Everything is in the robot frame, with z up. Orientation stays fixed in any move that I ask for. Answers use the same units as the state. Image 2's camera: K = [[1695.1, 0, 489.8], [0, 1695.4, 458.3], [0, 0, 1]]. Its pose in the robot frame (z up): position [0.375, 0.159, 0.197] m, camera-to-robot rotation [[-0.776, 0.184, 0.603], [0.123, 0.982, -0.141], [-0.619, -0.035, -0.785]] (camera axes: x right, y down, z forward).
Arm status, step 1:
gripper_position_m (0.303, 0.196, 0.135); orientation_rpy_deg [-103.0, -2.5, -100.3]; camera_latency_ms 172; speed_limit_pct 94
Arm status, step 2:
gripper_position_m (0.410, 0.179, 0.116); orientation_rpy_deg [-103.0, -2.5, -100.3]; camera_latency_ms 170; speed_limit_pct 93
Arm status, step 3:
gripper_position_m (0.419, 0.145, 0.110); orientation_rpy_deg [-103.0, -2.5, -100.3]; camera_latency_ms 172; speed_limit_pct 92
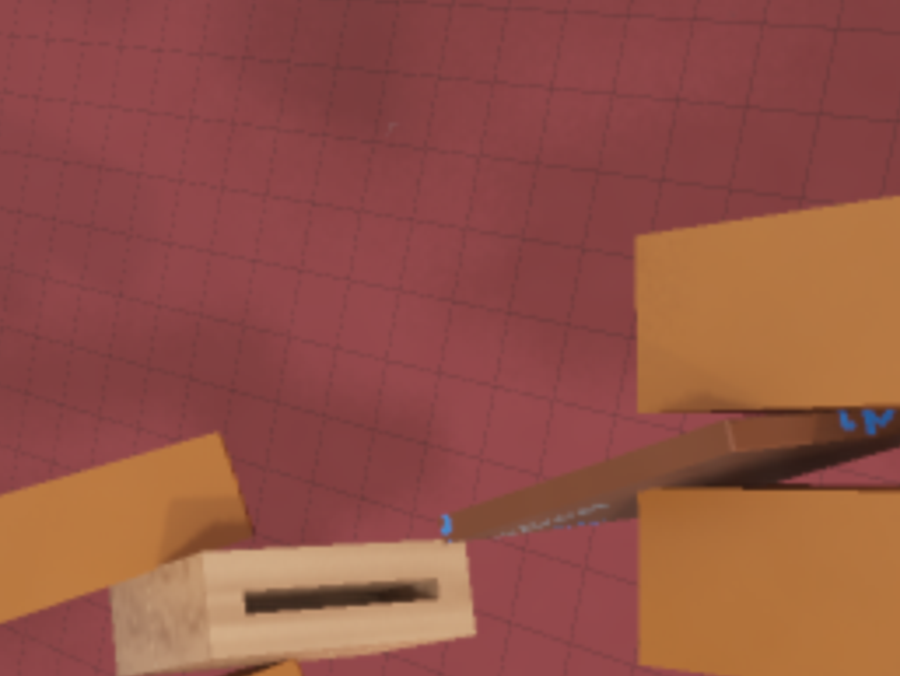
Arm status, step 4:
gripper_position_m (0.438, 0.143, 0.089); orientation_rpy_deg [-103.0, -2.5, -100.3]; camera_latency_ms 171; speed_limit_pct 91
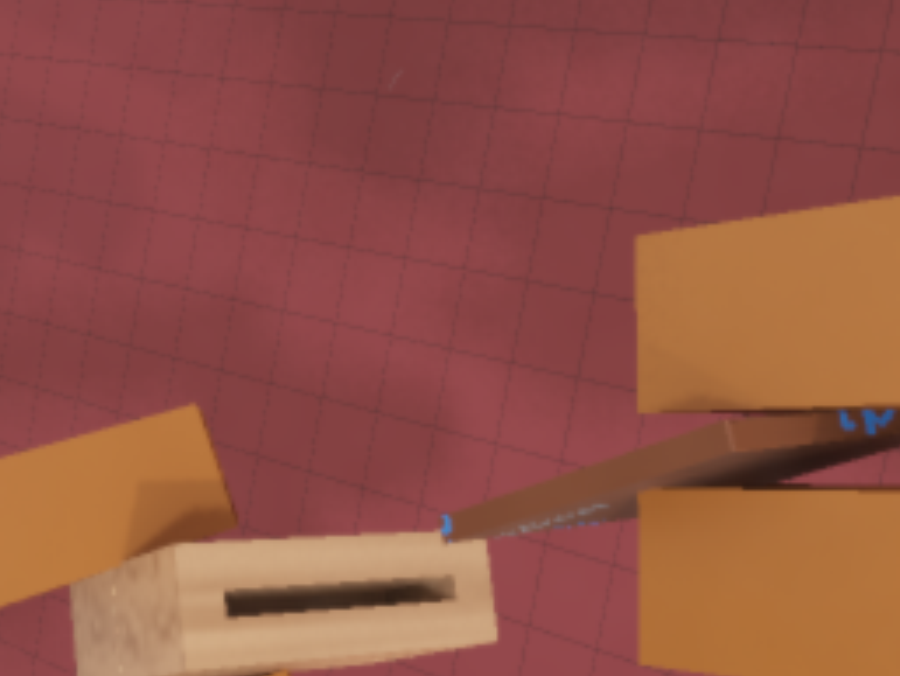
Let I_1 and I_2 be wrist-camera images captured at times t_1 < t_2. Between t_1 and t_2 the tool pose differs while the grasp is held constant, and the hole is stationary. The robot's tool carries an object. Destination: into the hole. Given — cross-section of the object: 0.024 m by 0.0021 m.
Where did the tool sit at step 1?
(0.303, 0.196, 0.135)
